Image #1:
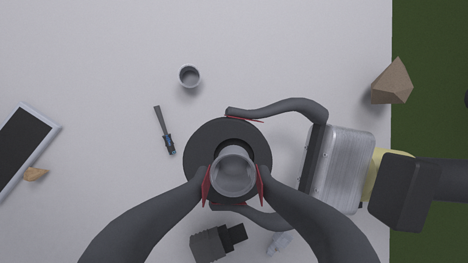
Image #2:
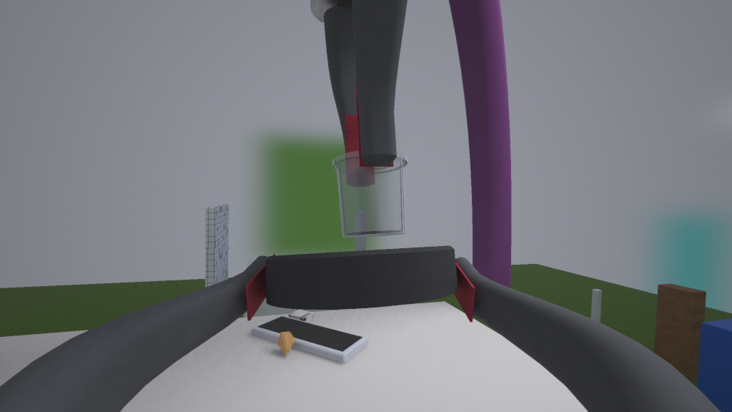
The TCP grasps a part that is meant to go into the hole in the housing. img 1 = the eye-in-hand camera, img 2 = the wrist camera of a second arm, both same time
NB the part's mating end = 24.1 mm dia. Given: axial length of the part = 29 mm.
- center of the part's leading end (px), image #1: [233, 160]
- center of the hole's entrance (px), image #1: [234, 157]
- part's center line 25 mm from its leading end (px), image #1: [233, 172]
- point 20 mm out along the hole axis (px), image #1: [233, 166]
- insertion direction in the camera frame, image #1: [-0.01, -0.19, 0.98]
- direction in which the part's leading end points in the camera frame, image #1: [-0.01, -0.19, 0.98]
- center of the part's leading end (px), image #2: [374, 235]
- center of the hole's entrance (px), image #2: [375, 249]
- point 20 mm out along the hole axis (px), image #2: [372, 198]
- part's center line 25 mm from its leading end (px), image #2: [370, 171]
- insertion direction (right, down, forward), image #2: [0.06, 0.99, -0.12]
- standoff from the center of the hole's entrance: 5.5 mm
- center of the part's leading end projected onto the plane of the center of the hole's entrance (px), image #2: [374, 249]
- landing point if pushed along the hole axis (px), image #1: [233, 158]

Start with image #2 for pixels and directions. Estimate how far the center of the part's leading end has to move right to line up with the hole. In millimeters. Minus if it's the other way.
0.3

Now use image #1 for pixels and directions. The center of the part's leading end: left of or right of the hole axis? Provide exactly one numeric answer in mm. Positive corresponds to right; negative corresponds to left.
-0.3

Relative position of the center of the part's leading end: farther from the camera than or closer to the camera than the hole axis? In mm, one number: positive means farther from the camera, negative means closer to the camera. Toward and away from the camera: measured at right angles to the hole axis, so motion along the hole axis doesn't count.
0.2
